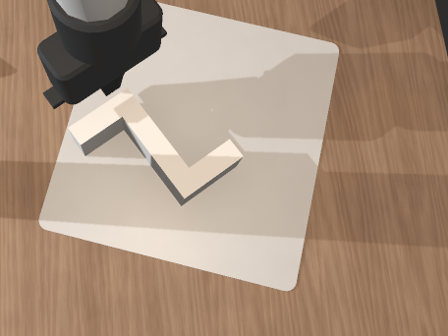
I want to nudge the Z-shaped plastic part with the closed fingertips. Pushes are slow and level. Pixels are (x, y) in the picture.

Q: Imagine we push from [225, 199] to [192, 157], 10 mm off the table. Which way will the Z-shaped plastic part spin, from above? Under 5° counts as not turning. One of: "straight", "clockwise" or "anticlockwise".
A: anticlockwise
